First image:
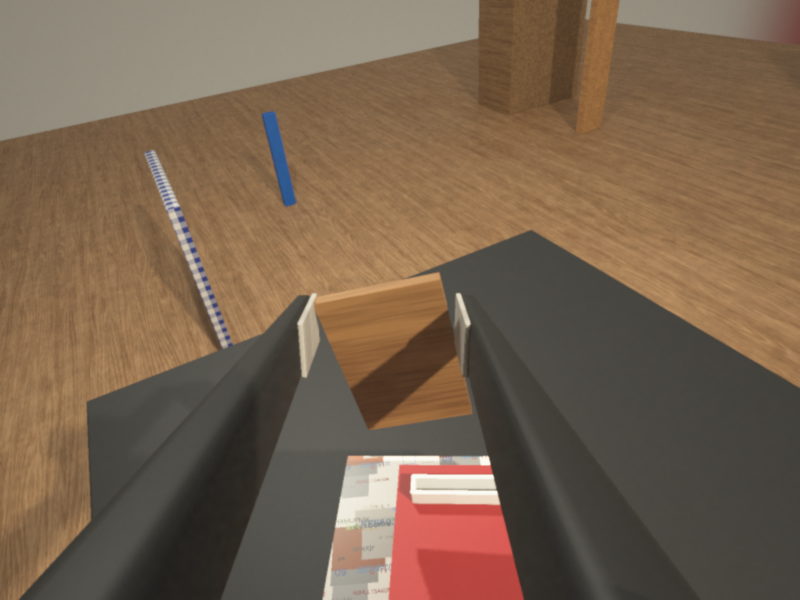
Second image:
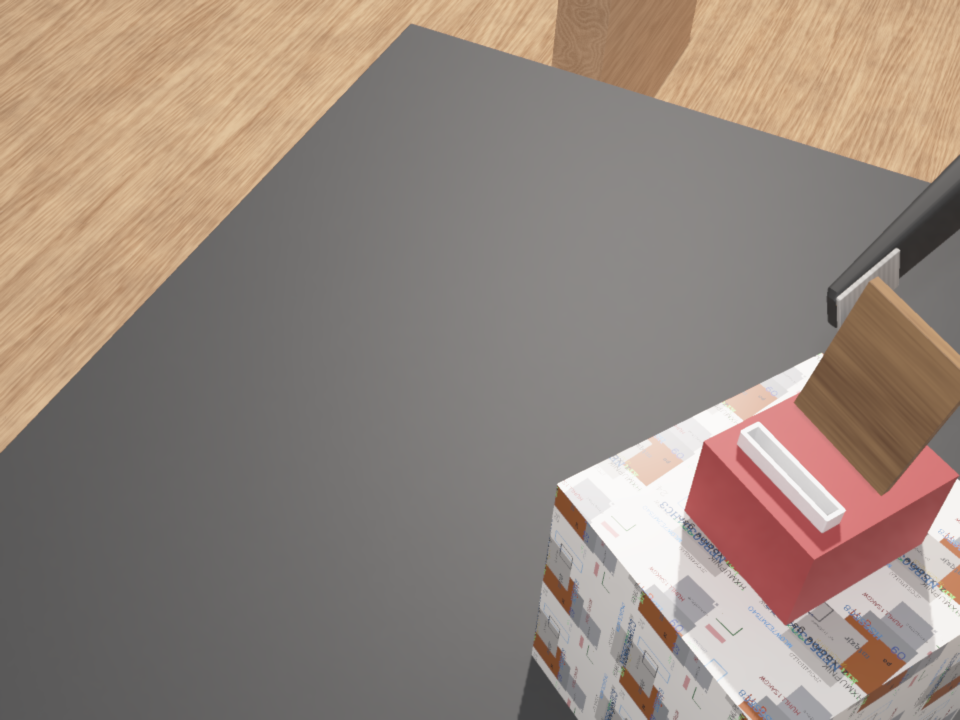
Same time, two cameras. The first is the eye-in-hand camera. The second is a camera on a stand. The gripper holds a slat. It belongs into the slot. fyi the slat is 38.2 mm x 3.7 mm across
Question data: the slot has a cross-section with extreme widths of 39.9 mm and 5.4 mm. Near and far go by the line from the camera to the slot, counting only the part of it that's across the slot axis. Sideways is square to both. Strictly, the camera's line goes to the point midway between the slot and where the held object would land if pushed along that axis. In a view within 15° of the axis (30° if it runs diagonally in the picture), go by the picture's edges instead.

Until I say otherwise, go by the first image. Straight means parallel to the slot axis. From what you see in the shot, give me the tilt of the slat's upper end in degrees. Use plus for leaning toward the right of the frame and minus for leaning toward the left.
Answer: -8.7°
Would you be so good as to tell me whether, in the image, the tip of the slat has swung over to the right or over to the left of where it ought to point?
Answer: It has swung 8.7° over to the right.
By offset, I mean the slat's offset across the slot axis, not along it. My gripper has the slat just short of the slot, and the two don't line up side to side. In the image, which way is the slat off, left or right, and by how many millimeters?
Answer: Left, 15.8 mm
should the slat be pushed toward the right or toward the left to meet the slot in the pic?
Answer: toward the right
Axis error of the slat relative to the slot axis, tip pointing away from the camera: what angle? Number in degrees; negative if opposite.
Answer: +0.6
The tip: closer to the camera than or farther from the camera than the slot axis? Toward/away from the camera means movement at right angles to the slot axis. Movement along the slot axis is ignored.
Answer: Farther
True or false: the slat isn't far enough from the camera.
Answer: False
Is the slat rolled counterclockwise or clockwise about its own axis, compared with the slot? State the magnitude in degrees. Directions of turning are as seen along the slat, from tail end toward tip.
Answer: 3.9° counterclockwise
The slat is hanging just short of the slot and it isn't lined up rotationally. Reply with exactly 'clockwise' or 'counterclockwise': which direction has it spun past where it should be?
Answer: counterclockwise
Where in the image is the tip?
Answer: (419, 418)
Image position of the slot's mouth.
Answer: (465, 484)
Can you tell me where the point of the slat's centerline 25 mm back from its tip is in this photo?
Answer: (403, 370)
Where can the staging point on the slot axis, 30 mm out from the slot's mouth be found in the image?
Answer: (465, 435)
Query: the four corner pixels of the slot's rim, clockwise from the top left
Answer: (415, 478), (517, 478), (518, 491), (414, 490)
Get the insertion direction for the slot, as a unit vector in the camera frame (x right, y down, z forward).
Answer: [0.09, 0.80, 0.60]
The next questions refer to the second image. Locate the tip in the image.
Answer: (840, 446)
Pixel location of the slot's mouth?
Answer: (791, 469)
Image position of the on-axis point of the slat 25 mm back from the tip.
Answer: (872, 400)
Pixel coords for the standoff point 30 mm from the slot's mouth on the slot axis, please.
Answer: (813, 411)
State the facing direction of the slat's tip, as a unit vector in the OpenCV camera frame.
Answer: [-0.14, 0.58, 0.80]
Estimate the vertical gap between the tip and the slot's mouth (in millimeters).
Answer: 33.4
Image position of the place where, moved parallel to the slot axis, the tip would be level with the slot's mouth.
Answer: (813, 510)
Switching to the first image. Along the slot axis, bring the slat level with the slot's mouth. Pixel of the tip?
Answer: (425, 472)
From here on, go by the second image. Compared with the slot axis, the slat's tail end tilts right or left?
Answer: Right
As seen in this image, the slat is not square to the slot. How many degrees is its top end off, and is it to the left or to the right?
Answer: 7.9 degrees, to the right
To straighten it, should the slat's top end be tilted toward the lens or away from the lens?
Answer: Away from the lens, 3.7 degrees.
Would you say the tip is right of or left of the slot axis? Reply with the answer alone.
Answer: Right
